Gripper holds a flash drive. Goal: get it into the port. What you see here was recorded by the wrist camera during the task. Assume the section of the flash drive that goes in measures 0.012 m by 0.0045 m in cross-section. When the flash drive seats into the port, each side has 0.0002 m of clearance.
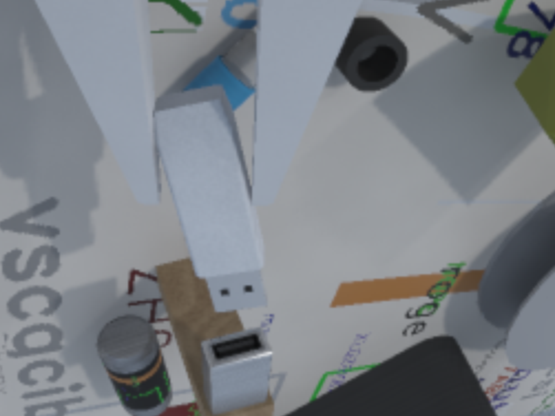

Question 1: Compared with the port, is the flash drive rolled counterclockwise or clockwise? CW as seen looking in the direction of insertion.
Clockwise
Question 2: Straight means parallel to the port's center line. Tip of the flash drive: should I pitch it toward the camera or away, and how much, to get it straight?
Away, 13°
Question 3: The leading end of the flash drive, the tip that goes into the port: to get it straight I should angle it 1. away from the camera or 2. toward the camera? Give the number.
1
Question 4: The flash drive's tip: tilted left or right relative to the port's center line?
Right
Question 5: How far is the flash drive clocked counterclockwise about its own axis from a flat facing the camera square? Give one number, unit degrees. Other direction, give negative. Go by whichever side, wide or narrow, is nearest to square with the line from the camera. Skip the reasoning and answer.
-10
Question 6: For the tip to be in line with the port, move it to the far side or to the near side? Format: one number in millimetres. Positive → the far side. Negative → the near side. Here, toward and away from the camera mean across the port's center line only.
0
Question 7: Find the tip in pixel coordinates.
(241, 303)
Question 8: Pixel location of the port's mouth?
(236, 346)
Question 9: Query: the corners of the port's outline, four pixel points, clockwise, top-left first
(210, 345), (256, 333), (262, 348), (216, 360)
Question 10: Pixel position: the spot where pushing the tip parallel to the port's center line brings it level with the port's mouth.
(240, 347)
